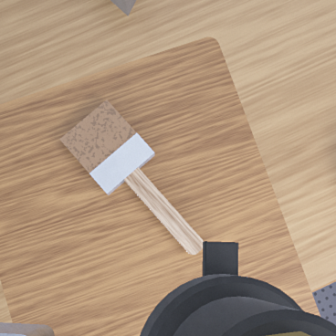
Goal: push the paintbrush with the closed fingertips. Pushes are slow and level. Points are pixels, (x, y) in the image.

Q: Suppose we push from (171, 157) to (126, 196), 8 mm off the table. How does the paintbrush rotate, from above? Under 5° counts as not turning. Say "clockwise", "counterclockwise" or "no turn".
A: clockwise
